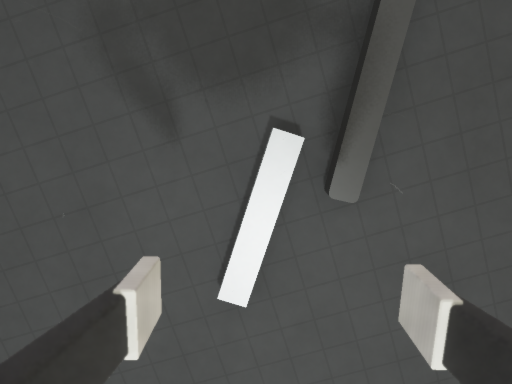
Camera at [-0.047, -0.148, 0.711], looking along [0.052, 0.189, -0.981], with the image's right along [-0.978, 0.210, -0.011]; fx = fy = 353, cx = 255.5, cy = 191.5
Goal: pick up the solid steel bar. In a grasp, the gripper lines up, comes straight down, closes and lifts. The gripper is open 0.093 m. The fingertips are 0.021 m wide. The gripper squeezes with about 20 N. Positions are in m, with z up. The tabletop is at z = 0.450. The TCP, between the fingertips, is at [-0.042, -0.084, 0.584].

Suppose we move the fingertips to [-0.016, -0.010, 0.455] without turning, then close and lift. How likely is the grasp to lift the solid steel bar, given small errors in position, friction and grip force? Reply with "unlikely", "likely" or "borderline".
borderline

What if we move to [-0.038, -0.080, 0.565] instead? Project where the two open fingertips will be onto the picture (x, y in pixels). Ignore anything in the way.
[167, 274] and [376, 280]

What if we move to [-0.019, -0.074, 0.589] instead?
[106, 324] and [348, 332]
